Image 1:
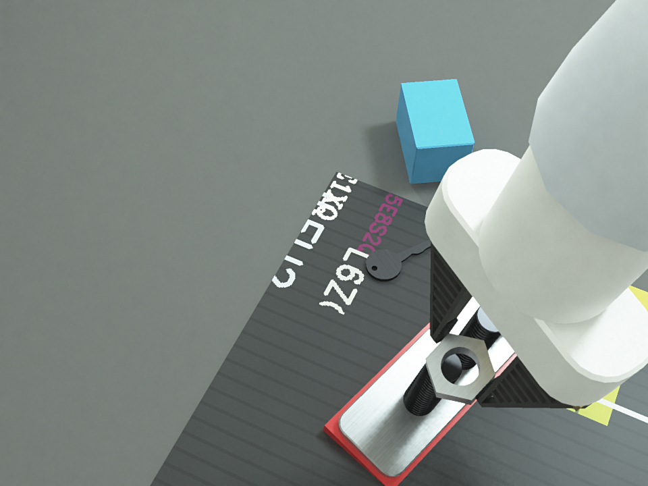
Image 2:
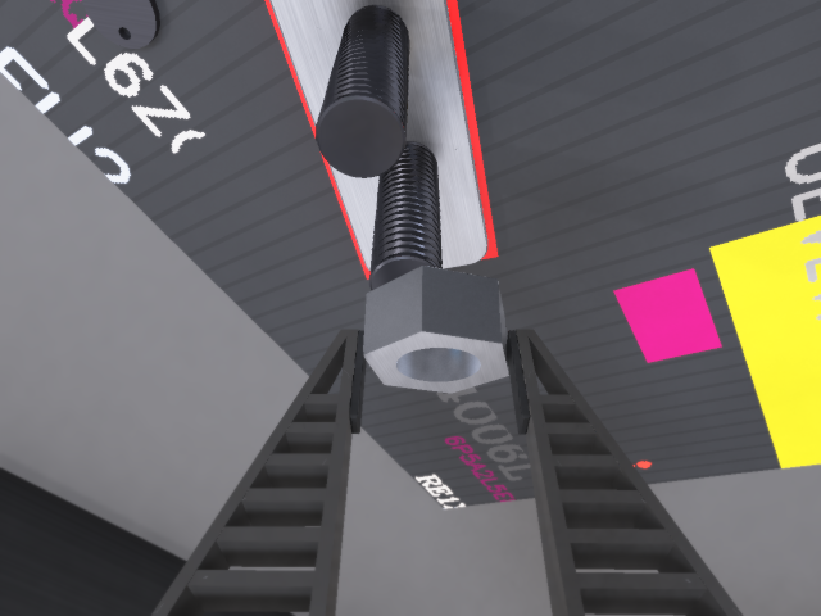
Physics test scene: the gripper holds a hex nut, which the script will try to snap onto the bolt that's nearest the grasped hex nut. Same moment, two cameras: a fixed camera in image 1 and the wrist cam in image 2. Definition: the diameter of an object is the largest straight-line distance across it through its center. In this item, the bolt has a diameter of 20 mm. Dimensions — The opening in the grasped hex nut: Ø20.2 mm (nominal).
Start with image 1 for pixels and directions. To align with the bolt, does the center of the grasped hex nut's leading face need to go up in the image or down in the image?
up

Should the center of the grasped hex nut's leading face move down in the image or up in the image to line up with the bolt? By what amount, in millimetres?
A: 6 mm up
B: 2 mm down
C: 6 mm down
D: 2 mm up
A

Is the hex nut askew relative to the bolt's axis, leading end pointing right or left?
right

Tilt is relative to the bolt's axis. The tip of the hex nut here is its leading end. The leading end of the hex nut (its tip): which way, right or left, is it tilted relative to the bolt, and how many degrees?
Right, 15°

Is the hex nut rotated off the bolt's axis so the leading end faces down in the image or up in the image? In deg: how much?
up, 9°

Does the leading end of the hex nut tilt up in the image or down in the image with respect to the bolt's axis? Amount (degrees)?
up, 9°
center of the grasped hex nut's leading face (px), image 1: [459, 372]
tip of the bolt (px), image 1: [445, 365]
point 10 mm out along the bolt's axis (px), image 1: [450, 358]
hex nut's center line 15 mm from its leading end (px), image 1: [460, 366]
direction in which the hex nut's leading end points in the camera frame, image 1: [0.11, 0.31, 0.94]
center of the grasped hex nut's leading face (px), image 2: [437, 304]
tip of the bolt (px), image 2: [406, 286]
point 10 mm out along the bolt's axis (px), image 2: [405, 312]
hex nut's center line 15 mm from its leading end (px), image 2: [438, 358]
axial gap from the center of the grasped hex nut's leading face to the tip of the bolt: 8 mm
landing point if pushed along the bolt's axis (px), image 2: [437, 283]
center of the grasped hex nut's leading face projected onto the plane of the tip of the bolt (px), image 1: [455, 377]
